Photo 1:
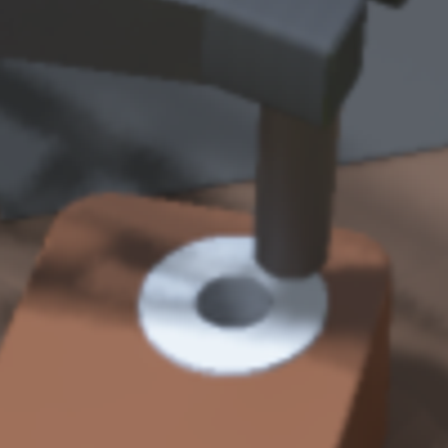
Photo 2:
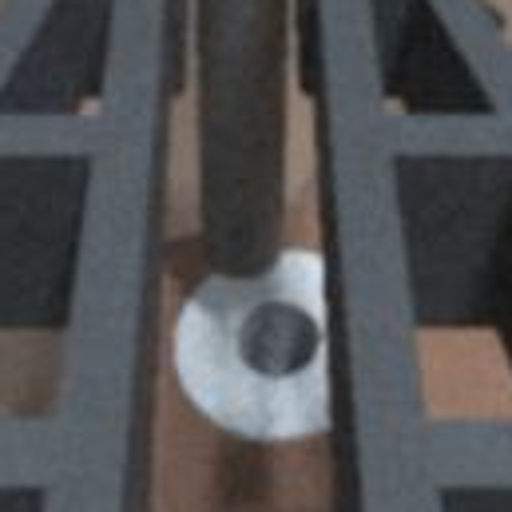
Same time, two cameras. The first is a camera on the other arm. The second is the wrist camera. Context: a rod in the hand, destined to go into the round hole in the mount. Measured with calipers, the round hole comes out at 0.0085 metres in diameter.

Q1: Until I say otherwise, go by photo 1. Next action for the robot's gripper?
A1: Swing the rod's rear end 2.4° to the left and 8.0° further from the camera, pivoting on its bottom. Move the rod 6 mm to the left. Then guide it straight in.
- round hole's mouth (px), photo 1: (233, 302)
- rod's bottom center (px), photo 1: (290, 250)
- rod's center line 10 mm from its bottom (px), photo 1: (295, 188)
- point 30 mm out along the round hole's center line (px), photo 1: (228, 86)
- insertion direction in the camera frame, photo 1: [0.04, 0.59, 0.80]
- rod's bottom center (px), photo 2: (242, 247)
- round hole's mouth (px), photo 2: (278, 338)
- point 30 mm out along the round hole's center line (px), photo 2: (246, 140)
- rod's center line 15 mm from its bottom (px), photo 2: (242, 135)
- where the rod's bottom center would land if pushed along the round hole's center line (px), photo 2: (249, 291)
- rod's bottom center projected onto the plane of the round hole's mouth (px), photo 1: (290, 301)
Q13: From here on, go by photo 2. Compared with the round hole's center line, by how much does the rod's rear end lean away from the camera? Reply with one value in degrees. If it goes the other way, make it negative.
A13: 4.8
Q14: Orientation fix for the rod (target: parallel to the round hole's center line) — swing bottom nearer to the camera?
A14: no
